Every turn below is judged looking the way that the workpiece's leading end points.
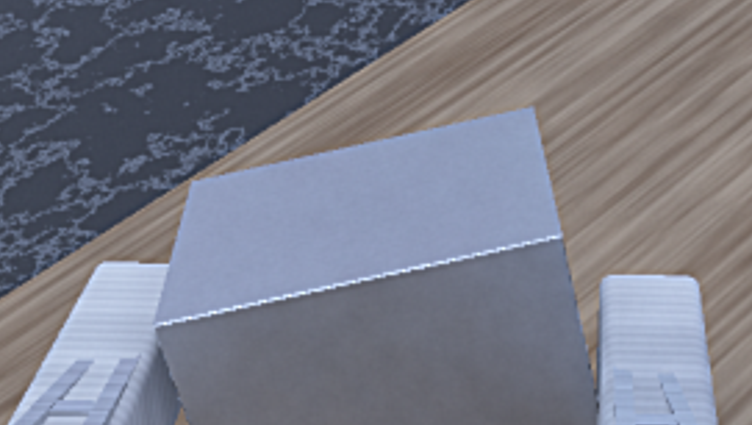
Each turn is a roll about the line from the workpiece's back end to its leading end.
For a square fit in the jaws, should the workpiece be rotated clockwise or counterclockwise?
clockwise
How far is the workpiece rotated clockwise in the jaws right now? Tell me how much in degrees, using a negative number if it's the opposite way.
-12
